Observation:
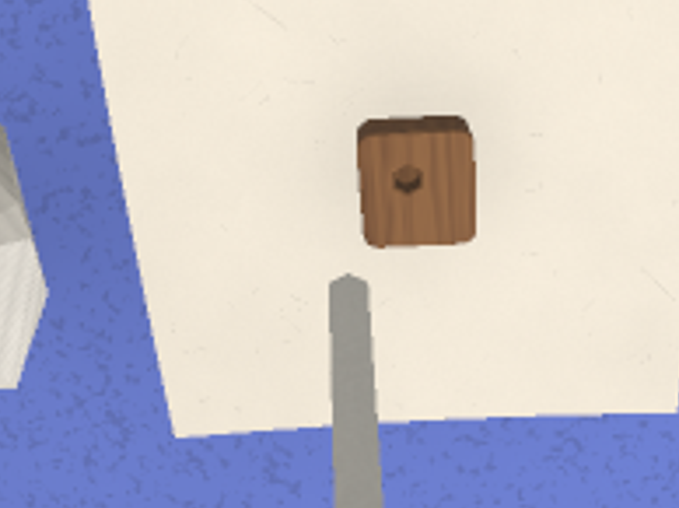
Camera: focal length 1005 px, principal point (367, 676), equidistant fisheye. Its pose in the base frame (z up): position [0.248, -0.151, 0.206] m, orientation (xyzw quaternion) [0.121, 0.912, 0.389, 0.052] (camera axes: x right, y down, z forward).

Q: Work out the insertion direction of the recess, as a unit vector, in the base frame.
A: [0.00, 0.00, -1.00]

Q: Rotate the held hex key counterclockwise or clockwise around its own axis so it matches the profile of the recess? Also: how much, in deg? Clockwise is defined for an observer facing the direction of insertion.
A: Can't tell exactly from this view: probably between 6.0 degrees clockwise and 27.0 degrees counterclockwise. I'd look again from closer, or from another side.

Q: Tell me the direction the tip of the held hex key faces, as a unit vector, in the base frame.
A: [-0.02, -0.24, -0.97]

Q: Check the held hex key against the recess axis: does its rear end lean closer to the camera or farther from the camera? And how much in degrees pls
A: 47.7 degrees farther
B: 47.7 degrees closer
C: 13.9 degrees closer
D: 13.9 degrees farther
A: D

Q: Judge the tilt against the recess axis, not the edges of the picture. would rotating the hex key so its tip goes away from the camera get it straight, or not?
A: yes

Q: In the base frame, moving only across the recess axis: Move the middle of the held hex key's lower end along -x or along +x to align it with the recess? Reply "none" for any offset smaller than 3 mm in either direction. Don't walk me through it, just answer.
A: -x

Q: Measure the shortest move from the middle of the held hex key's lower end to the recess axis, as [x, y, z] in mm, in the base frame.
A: [-5.4, 11.8, 0.0]

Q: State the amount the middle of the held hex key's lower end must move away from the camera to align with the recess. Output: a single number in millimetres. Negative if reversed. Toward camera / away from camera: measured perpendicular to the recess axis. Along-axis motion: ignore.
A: 10.4

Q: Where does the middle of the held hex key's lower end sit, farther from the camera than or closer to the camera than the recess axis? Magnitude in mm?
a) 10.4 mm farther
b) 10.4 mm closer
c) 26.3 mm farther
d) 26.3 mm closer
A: b

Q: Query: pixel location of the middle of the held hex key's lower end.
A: (348, 289)

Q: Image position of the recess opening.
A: (406, 179)

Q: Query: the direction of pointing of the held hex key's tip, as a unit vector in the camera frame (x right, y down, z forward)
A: [-0.04, -0.87, 0.50]

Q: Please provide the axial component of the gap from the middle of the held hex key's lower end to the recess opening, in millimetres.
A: 67.2

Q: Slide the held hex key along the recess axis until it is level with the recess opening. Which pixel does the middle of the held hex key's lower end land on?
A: (355, 121)

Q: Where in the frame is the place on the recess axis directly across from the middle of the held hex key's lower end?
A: (427, 375)
